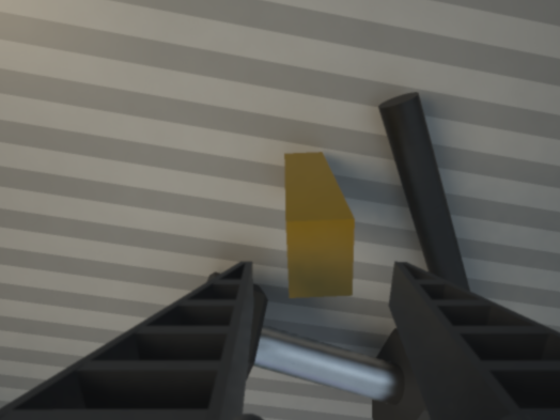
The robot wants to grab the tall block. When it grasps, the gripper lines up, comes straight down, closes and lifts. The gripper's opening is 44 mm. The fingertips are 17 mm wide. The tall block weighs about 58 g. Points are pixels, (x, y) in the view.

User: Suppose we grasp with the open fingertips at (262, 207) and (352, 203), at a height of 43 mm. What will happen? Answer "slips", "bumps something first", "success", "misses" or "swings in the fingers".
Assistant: success
